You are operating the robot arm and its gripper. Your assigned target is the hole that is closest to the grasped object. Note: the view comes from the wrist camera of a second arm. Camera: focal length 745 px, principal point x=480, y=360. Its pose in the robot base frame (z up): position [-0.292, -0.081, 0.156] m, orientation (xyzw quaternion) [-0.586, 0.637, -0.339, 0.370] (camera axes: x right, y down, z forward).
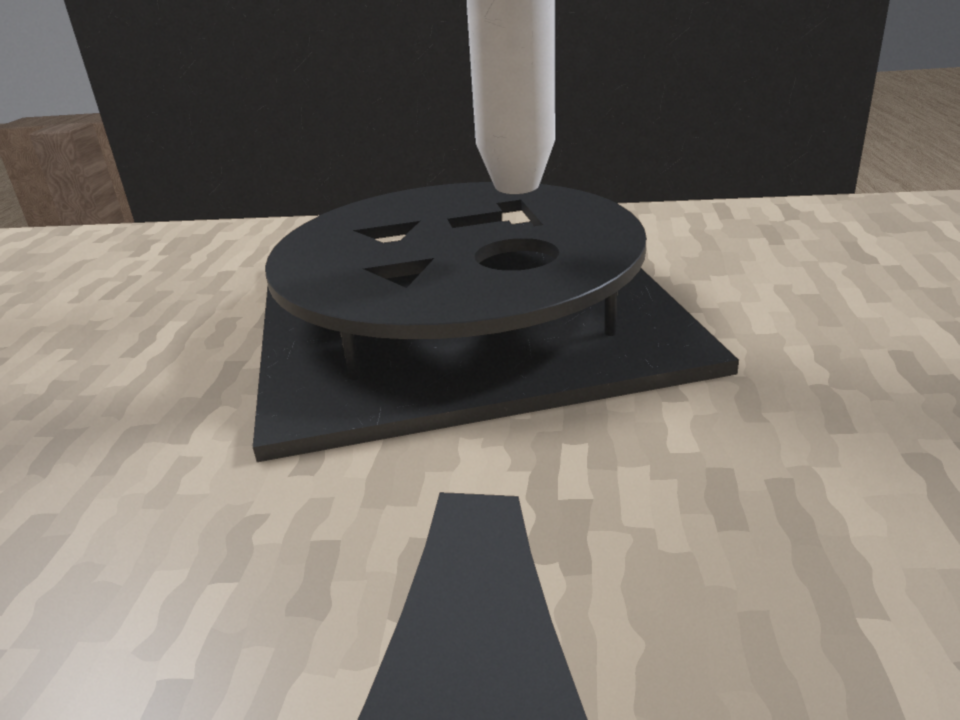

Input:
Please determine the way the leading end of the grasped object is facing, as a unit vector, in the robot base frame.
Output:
[0.09, 0.01, -1.00]
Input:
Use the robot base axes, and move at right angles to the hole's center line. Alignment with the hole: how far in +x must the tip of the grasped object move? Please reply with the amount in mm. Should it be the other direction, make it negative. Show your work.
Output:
Move right ≈ -1.5 mm, along [-0.07, -1.00, 0.00]
Move away from the camera ≈ 1.7 mm, along [1.00, -0.07, 0.00]
x: -1.5 × -0.07 + 1.7 × 1.0 = 1.8 mm
=> 1.8
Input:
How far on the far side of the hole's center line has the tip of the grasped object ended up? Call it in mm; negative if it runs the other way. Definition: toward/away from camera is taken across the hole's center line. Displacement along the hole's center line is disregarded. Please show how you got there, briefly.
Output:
Leading end at x=516, y=185, hole at x=516, y=253
Gap along the axis ≈ 29.8 mm
Pushed straight in, it lands at x=520, y=255
Its miss has a component of 1.5 px towards the camera
Scale that way ≈ 0.9 px/mm
Offset = 1.5 / 0.9 = 1.7 mm
=> -1.7
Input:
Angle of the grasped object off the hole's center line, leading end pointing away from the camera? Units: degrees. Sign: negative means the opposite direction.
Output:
5
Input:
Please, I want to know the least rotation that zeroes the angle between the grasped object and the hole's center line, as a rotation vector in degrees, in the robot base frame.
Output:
[-1, 5, 0]
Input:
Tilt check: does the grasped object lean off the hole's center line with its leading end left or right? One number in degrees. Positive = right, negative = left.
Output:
-1
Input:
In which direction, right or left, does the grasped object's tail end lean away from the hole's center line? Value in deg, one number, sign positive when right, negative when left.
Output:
1
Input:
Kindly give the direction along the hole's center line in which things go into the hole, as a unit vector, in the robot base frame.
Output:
[0.00, 0.00, -1.00]
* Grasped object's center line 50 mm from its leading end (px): x=512, y=53
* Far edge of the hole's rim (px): x=515, y=238
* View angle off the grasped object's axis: 68°
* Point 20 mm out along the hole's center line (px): x=514, y=207
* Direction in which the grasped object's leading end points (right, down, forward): [0.06, 0.82, 0.57]
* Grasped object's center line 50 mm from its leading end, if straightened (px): x=510, y=51
